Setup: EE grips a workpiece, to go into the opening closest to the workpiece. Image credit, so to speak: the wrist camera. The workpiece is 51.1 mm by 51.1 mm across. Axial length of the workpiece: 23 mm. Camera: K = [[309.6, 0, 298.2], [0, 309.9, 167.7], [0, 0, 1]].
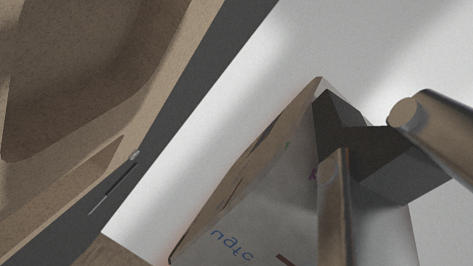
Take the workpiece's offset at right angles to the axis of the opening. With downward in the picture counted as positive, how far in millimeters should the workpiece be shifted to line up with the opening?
-1 mm

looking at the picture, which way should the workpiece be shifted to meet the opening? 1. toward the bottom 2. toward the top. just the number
2

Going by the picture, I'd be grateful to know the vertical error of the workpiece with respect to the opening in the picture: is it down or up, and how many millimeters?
Down, 1 mm

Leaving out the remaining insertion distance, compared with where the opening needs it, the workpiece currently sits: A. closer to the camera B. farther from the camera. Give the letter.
A

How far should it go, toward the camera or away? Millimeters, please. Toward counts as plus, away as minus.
-1 mm

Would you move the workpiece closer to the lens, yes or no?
No
